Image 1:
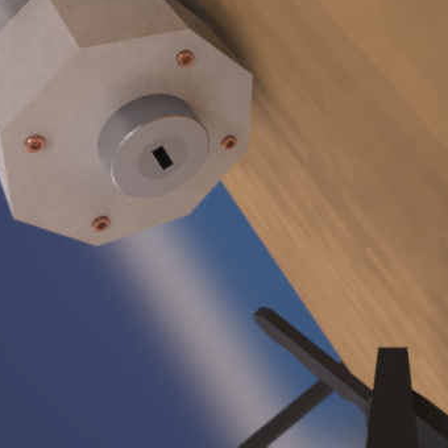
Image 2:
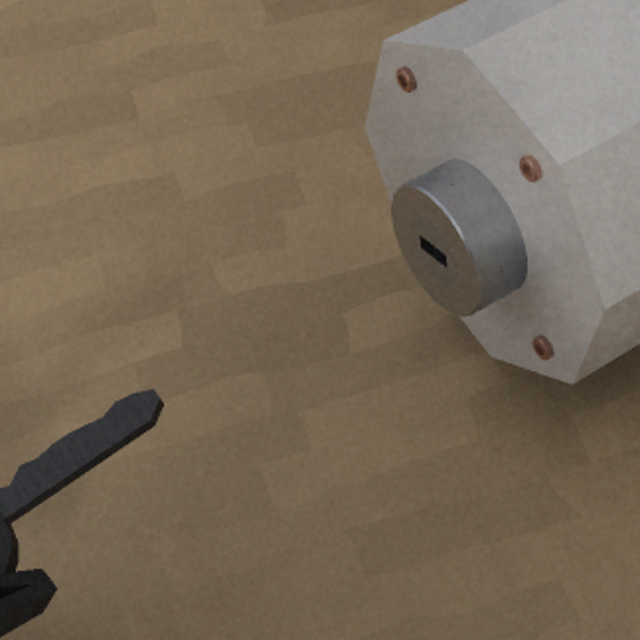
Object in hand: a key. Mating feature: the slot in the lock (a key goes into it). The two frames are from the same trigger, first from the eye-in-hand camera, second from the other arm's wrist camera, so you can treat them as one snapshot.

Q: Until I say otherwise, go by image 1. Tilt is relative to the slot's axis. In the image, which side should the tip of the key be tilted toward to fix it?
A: Right
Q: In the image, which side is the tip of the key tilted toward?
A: Left
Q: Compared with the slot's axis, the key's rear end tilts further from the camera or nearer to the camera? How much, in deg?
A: Further, 8 degrees
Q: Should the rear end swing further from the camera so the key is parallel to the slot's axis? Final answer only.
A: No
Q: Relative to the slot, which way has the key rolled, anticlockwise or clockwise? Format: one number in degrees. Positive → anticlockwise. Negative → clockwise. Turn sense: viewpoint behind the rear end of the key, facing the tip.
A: -12
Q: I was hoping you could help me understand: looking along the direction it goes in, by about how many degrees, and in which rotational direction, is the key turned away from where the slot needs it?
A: 12° clockwise
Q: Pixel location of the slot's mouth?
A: [162, 157]
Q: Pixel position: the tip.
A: [257, 313]
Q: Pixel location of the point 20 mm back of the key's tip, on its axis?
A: [334, 376]
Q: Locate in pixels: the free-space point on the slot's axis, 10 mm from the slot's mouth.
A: [178, 181]
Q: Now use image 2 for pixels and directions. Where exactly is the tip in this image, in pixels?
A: [159, 396]
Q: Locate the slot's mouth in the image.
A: [433, 251]
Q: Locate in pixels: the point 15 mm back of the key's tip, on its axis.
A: [75, 453]
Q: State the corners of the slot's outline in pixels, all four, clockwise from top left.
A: [419, 234], [446, 255], [447, 268], [421, 247]
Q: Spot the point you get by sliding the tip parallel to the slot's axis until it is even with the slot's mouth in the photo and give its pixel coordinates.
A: [433, 248]
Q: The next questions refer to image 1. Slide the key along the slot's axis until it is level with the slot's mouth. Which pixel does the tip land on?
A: [159, 159]
